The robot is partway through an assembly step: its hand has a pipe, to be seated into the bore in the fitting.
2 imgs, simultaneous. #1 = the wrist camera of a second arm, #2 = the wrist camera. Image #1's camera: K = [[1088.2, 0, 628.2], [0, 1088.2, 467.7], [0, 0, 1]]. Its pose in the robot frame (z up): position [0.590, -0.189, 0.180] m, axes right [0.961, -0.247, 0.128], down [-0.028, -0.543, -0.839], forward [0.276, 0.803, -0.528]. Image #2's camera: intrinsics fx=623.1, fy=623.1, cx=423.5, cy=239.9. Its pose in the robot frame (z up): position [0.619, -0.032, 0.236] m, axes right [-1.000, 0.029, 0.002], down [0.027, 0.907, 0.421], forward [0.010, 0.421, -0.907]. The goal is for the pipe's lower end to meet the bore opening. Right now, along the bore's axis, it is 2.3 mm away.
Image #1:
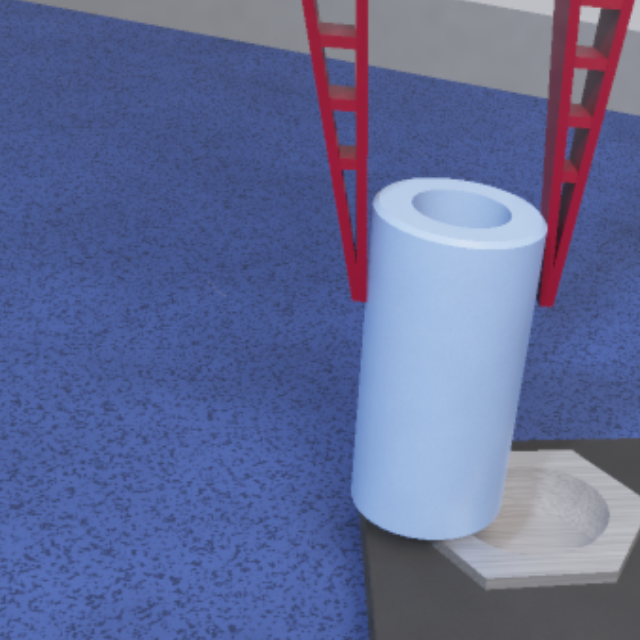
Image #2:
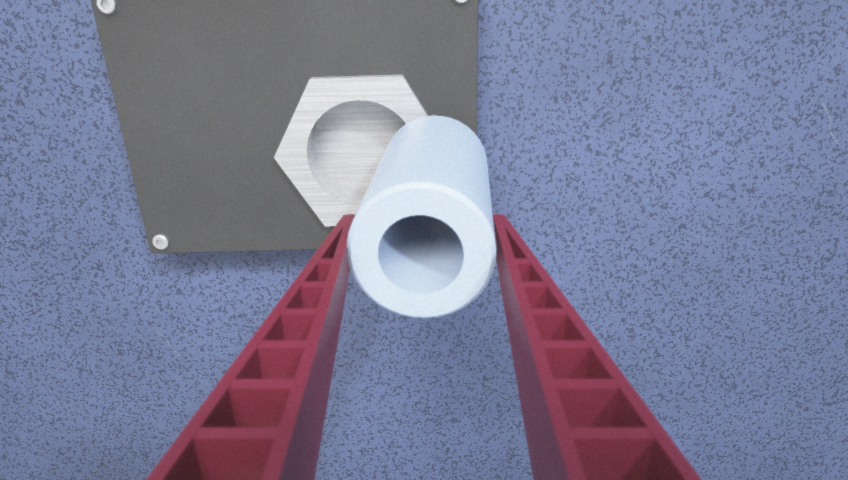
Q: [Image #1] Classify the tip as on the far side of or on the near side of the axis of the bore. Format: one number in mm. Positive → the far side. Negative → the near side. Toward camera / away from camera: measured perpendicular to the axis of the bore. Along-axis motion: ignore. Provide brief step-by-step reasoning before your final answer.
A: Image #1: tip at (427, 494), bore at (532, 508)
Image #2: tip at (435, 167), bore at (361, 155)
Let g be the gap along the axis, d the offset away from image #1's camera, and s the offset to the right in image #1
s ≈ -26.4 mm
In image #1 it looks 1.0 mm out along the axis: 0.82 g + 0.57 d + 0.03 s = 1.0
In image #2 it looks -3.7 mm out along the axis: 0.31 g + 0.94 d + 0.16 s = -3.7
Solving: g = 2.3 mm, d = -0.2 mm
So: -0.2
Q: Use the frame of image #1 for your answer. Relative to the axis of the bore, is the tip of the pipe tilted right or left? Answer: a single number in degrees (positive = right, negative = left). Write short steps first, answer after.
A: Tip at (427, 494)
50 mm back along its center line: (449, 313)
If it were straight, that would be at (434, 309)
The difference has a component of 15.7 px right
At about 4.52 px/mm, that's 15.7 / 4.52 = 3.5 mm
Its back end leans asin(3.5 / 50) = 4° that way, so its tip points left
So: -4
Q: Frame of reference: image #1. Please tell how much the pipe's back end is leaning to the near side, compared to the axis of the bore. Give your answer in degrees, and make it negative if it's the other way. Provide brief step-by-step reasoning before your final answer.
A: If it were straight, the pipe would be seen about 56° from end-on
It's seen about 55° from end-on
Its back end leans 56 - 55 = 1° to the near side, so its tip points to the far side
So: 1
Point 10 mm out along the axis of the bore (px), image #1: (536, 475)
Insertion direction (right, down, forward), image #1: [-0.13, 0.84, 0.53]
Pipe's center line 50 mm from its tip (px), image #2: (426, 218)
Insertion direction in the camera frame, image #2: [0.00, -0.42, 0.91]
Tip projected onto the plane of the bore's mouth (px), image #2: (435, 165)
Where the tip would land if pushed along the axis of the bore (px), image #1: (427, 501)
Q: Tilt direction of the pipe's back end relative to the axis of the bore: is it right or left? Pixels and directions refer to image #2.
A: Left
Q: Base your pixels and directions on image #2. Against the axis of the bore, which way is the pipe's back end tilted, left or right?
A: Left
